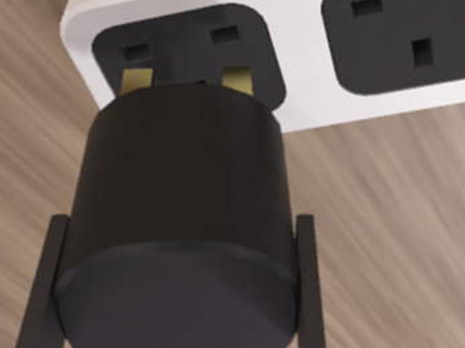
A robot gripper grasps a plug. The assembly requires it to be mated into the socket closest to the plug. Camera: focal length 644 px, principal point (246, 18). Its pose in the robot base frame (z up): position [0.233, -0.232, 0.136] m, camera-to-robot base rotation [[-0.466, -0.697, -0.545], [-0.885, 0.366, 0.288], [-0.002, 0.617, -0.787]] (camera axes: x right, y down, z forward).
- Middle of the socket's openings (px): (191, 73)
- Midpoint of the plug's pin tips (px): (190, 103)
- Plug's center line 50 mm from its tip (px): (180, 304)
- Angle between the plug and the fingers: 3°
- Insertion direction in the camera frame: [0.00, -0.62, 0.79]
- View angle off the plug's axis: 44°
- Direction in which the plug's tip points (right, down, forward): [-0.04, -0.59, 0.80]
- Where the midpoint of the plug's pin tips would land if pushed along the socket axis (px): (192, 77)
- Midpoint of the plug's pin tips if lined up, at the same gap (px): (189, 99)
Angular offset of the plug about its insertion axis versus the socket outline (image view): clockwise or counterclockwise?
clockwise
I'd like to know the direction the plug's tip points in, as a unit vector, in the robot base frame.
[-0.01, 0.05, -1.00]
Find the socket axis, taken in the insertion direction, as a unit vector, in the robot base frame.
[0.00, 0.00, -1.00]
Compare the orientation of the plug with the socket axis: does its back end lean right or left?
Right
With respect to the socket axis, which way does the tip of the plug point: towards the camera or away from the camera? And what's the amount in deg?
Away, 2°
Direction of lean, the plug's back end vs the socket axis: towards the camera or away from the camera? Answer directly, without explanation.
Towards
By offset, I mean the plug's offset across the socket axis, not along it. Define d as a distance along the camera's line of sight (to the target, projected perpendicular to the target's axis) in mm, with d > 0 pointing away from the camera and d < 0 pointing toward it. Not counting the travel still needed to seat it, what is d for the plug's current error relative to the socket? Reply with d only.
1.3
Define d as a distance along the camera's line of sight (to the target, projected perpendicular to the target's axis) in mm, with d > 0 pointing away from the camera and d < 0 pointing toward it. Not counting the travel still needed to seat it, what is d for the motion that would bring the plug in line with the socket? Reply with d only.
-1.3
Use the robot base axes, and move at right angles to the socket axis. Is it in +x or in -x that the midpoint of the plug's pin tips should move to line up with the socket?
+x
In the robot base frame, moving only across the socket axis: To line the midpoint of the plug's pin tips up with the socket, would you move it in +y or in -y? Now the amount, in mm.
-y, 0.5 mm
